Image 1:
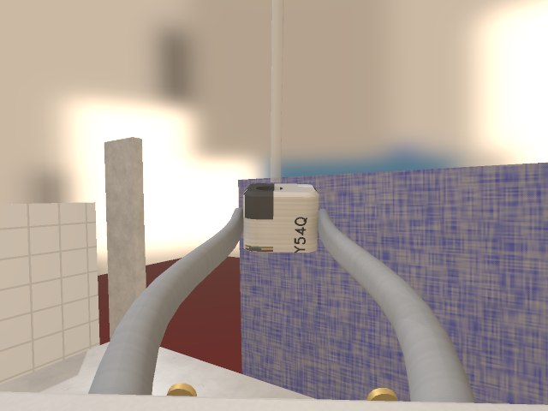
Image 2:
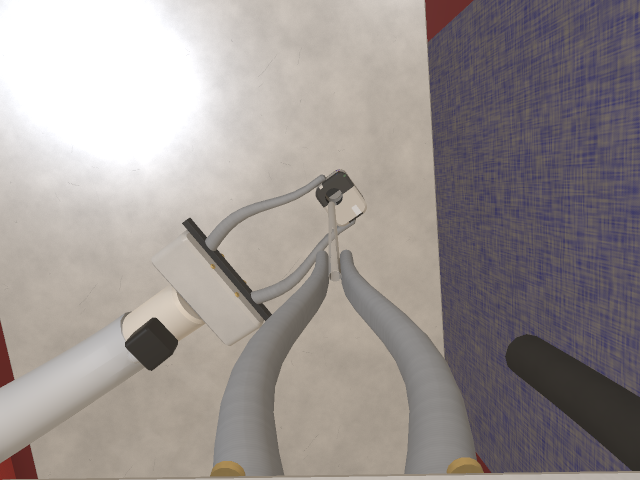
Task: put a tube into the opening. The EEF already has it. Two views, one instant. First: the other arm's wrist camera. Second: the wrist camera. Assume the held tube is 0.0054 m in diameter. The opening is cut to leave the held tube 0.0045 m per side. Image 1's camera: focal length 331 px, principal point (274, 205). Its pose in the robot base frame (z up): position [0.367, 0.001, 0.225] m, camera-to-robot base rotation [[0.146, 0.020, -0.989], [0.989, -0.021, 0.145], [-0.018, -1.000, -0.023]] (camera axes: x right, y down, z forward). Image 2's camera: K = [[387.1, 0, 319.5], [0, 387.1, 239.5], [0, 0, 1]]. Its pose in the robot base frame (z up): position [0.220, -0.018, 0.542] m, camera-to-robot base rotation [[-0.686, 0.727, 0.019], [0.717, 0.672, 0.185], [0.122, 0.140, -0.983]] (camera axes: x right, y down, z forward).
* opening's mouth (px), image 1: (269, 188)
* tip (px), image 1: (275, 181)
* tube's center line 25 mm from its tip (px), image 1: (276, 131)
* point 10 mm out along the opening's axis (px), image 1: (269, 169)
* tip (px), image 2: (331, 204)
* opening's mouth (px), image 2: (334, 196)
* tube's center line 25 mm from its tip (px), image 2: (331, 211)
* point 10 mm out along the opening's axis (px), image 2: (334, 199)
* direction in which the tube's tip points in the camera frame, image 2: [0.02, -0.28, 0.96]
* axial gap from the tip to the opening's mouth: 4.3 mm
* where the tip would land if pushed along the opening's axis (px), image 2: (331, 203)
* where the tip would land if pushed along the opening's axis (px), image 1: (275, 190)
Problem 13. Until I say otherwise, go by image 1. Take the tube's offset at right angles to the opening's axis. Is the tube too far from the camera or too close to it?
Too close to the camera, by 5.0 mm.
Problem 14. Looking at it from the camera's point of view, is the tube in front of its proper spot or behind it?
front
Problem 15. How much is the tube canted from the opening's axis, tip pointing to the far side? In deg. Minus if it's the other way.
0.0
